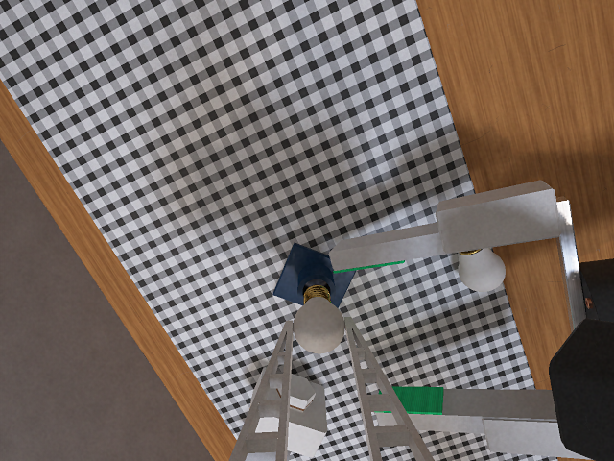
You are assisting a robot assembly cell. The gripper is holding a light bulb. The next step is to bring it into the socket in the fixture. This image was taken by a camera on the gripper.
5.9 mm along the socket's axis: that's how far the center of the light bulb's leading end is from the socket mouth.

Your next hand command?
It's lined up and straight, so slide it straight in.
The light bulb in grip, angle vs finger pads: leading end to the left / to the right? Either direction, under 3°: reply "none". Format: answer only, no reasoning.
none
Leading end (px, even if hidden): (316, 296)
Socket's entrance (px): (316, 292)
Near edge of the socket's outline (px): (315, 279)
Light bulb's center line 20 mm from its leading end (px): (317, 312)
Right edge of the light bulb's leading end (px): (329, 295)
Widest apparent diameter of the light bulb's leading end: 24 px
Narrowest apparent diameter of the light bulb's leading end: 22 px
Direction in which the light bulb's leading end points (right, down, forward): [0.01, -0.31, 0.95]
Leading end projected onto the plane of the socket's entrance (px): (316, 292)
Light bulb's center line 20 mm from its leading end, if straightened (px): (317, 312)
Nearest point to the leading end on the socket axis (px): (316, 296)
